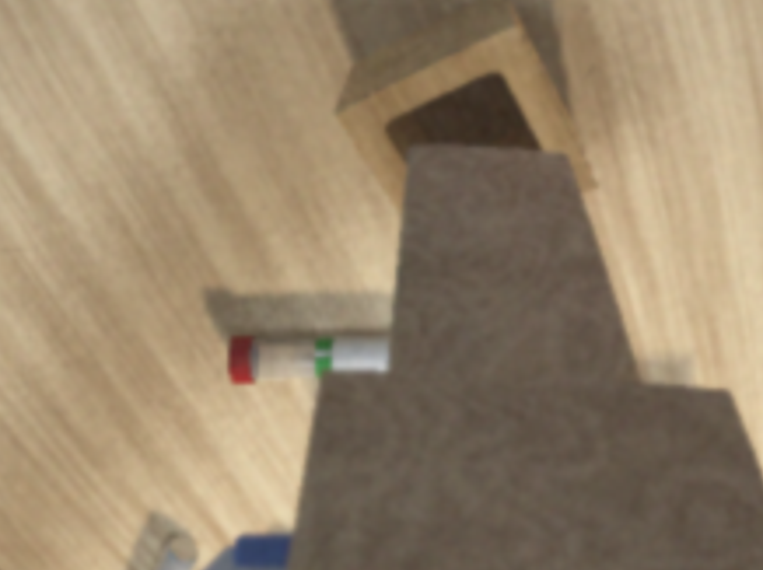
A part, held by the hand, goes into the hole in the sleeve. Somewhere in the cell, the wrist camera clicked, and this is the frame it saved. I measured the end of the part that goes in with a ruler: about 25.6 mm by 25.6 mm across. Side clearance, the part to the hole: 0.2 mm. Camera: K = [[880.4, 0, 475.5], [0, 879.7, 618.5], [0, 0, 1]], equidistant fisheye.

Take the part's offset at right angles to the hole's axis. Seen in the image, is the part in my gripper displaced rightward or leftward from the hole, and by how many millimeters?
Rightward, 1.6 mm
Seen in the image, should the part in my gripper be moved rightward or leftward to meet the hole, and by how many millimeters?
Leftward, 1.6 mm
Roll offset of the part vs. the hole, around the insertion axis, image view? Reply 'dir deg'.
cw 31
